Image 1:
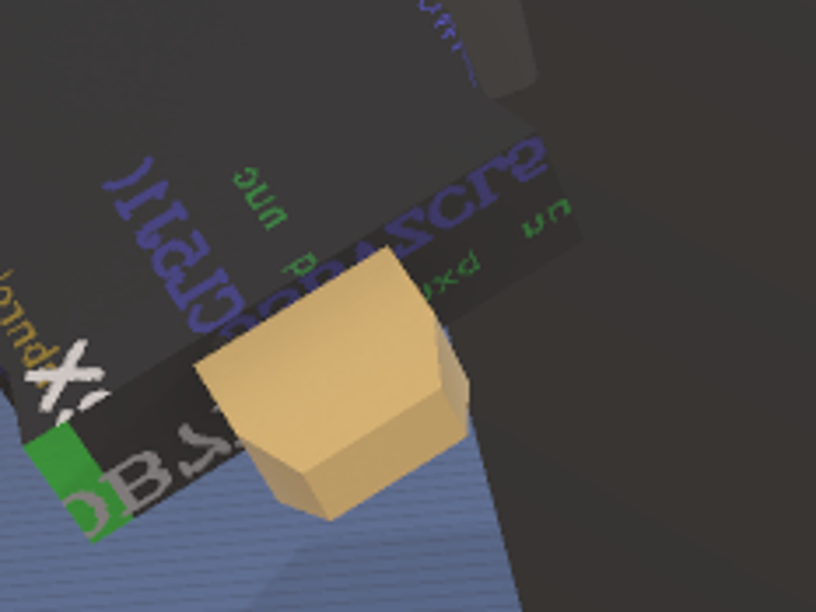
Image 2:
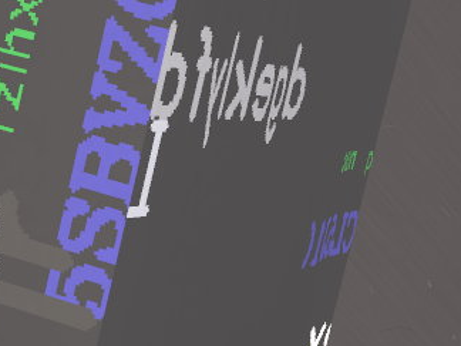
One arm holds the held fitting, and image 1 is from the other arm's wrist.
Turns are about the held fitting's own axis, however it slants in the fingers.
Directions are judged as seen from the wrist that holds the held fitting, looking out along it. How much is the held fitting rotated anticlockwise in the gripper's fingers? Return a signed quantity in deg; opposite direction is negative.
-17.7
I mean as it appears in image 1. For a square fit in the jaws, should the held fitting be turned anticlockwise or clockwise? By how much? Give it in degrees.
clockwise, 17.7 degrees
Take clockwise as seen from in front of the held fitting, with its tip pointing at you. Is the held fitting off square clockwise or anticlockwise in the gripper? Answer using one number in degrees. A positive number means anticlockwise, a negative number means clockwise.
17.7
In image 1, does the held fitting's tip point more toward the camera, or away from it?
toward
